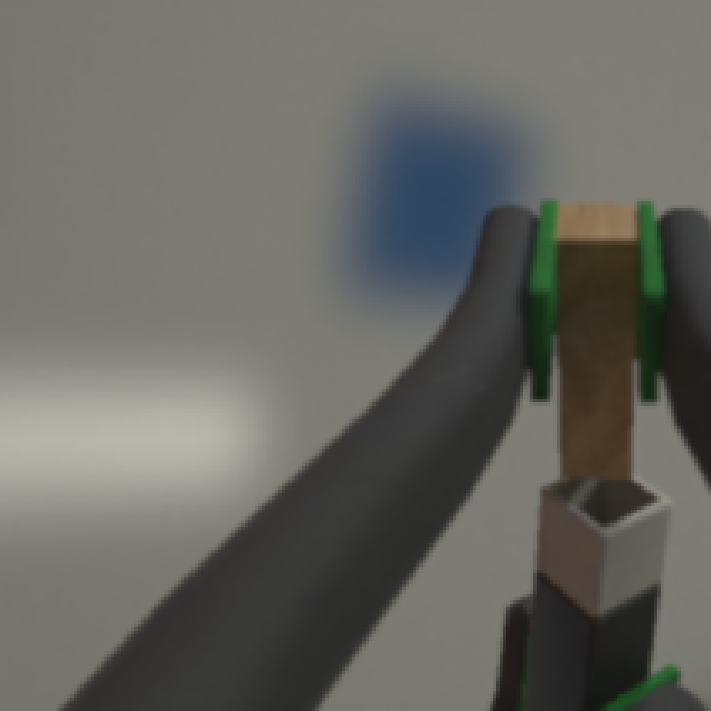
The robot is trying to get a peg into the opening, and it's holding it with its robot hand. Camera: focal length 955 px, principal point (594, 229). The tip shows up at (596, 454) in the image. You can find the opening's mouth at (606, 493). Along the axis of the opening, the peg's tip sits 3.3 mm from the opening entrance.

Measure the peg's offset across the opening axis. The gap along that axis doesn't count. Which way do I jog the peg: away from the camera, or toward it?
toward
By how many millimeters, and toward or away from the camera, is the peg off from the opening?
4 mm away from the camera.
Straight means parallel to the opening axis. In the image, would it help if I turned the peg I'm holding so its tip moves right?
No
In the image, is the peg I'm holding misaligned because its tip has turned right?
Yes
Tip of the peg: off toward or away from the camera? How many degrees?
Away, 8.1°
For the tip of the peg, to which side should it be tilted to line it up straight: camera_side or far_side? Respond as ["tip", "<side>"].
["tip", "camera_side"]
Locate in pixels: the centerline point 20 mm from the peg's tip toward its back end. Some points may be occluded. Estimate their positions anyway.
(596, 330)
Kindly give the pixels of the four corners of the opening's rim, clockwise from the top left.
(552, 487), (608, 463), (660, 499), (603, 527)
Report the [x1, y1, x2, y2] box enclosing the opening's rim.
[552, 463, 660, 527]
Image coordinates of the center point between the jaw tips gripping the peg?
(596, 249)
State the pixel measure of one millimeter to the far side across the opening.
4.4
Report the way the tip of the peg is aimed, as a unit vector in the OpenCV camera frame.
[0.00, 0.89, 0.46]
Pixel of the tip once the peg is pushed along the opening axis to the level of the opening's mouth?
(593, 475)
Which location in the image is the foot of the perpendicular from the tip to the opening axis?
(608, 472)
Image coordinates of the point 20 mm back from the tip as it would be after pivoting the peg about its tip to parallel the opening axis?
(609, 320)
